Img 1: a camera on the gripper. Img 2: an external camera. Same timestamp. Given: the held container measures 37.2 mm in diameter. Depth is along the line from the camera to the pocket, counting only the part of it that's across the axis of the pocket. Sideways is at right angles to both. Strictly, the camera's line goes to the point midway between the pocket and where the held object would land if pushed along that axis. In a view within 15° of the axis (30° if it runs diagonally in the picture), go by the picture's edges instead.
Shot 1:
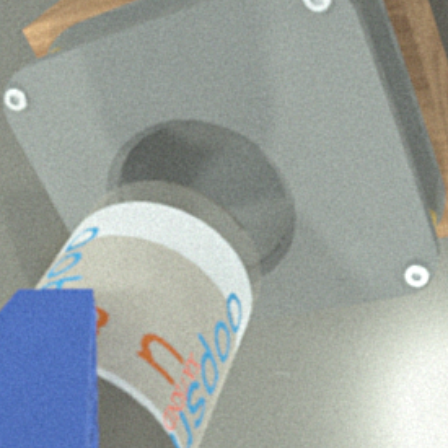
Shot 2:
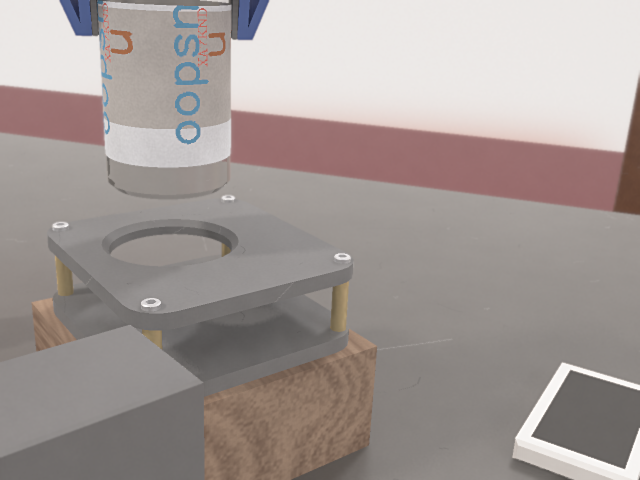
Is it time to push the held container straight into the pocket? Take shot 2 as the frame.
Yes. It's lined up and straight, so guide it straight in.
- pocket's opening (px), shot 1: [198, 208]
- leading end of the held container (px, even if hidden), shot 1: [172, 257]
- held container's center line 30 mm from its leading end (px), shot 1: [120, 352]
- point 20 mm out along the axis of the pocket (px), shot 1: [170, 260]
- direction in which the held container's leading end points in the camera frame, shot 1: [0.28, -0.69, 0.67]
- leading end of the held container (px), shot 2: [169, 183]
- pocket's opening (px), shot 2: [171, 240]
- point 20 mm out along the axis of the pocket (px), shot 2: [169, 180]
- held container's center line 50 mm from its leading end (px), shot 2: [165, 15]
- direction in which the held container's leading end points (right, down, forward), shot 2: [-0.05, 0.94, 0.34]
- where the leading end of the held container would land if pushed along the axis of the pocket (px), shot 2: [171, 240]
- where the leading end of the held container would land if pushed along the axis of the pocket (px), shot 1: [198, 208]
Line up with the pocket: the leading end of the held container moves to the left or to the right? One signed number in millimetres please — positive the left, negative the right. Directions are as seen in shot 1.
0.0
